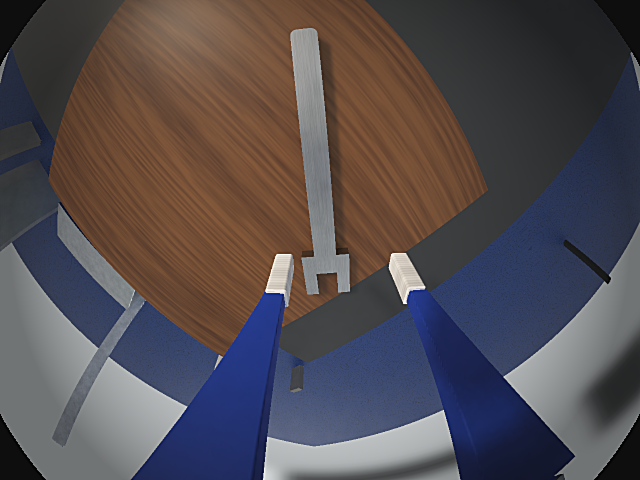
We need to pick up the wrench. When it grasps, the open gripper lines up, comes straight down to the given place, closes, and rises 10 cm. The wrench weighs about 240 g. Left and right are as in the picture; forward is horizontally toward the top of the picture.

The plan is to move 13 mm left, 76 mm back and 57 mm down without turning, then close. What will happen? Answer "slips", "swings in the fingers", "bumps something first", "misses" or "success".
misses

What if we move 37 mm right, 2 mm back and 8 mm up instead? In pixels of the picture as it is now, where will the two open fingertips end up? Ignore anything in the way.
(377, 276) and (461, 271)

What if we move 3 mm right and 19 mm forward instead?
(299, 223) and (403, 223)
